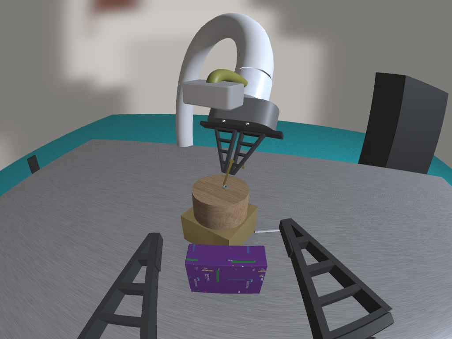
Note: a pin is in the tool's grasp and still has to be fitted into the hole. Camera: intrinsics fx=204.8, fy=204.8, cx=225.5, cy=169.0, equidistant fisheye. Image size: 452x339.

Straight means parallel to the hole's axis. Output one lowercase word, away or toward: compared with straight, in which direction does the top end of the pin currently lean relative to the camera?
toward
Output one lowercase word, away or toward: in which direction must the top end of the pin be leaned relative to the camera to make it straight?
away
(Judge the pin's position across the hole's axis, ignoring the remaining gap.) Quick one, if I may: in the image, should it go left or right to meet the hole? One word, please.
right
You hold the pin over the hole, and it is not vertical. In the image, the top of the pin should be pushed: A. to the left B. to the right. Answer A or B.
A
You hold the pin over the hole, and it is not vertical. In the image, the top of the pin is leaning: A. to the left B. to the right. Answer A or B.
B
